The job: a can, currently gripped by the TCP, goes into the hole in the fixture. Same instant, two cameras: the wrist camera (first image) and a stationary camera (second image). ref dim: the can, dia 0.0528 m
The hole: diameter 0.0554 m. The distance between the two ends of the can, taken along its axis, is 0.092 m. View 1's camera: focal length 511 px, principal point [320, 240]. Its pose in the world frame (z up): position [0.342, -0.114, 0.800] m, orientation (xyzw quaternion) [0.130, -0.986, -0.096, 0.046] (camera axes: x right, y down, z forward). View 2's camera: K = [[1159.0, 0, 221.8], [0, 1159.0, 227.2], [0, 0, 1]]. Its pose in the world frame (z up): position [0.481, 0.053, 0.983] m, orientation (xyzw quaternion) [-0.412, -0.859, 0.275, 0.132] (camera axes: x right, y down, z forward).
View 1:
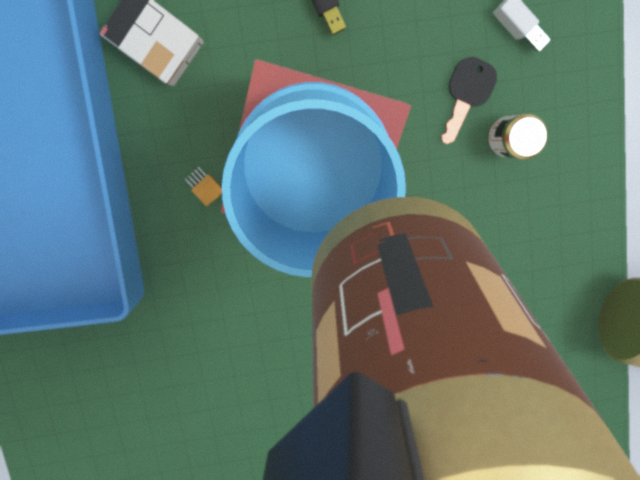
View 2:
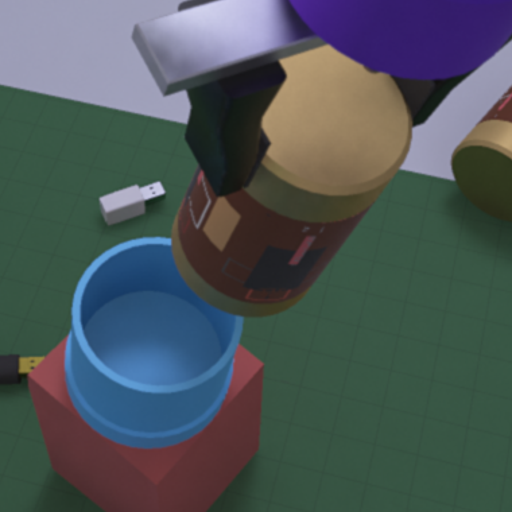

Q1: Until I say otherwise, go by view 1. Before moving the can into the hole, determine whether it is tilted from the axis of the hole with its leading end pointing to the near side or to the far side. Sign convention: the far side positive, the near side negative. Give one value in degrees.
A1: -6.3
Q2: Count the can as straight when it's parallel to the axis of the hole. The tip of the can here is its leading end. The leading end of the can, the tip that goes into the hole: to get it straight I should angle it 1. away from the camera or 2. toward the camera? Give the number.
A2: 1
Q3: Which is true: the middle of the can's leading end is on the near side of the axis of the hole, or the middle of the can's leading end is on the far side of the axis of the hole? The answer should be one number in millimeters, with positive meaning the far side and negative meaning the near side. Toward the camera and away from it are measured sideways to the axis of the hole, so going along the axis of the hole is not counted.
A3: 25
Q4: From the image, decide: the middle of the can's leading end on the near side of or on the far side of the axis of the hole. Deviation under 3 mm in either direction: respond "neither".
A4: far side
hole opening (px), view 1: [314, 194]
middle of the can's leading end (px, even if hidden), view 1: [397, 274]
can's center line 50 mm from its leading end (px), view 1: [433, 392]
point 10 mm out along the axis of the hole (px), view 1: [314, 202]
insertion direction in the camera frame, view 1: [-0.02, -0.35, 0.94]
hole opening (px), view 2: [158, 312]
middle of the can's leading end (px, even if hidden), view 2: [244, 249]
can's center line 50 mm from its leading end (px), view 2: [284, 180]
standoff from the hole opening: 22 mm
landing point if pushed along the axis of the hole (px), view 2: [235, 277]
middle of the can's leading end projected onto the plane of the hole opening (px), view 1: [387, 247]
